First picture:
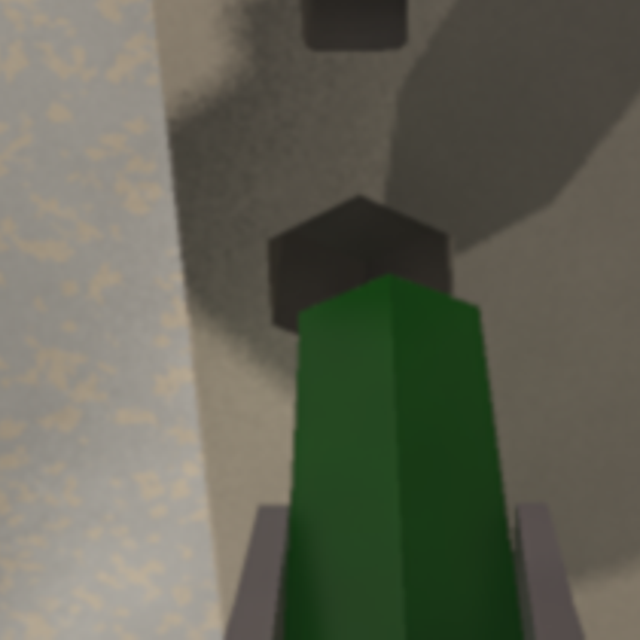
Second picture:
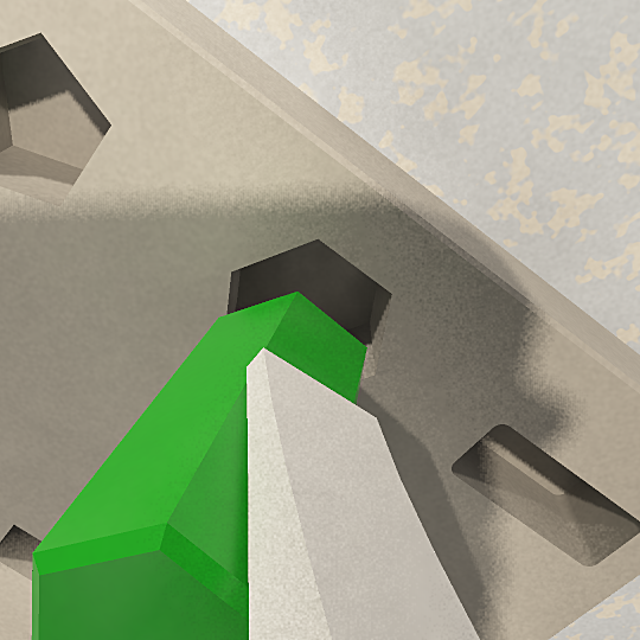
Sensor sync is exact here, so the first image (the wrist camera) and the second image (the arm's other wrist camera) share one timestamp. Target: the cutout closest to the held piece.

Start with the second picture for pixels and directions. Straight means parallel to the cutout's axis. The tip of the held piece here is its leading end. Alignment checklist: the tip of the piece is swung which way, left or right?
right

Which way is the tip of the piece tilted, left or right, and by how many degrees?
Right, 8 degrees

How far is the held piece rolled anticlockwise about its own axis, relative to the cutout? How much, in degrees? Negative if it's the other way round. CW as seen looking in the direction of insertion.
0

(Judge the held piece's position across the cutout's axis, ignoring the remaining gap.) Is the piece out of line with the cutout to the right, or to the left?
left

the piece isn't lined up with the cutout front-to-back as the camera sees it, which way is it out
back, away from the camera

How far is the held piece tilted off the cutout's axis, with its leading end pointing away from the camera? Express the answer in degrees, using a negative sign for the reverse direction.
4

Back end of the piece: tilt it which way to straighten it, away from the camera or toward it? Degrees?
Away from the camera, 4°
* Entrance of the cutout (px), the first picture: [361, 281]
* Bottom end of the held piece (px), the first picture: [389, 333]
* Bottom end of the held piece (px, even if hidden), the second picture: [287, 367]
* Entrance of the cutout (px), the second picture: [304, 324]
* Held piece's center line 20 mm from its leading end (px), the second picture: [243, 461]
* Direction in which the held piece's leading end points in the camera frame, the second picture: [0.25, -0.35, 0.90]
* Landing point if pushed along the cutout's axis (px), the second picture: [290, 340]
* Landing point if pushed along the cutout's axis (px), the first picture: [389, 281]
